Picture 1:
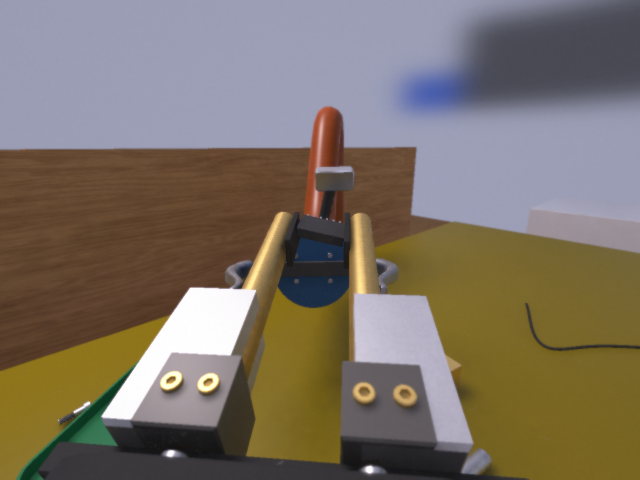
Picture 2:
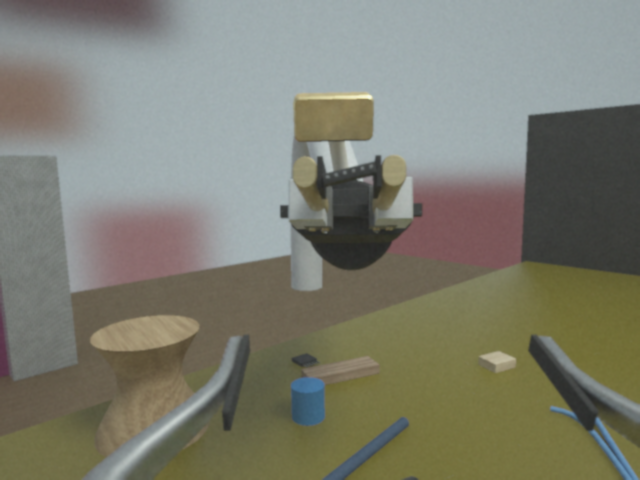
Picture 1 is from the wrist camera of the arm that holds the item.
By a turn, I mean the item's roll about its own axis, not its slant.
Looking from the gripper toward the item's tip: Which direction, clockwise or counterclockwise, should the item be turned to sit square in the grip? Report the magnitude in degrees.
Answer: 13° counterclockwise

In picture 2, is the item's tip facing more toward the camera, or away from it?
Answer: toward

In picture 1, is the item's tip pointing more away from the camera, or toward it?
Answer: away
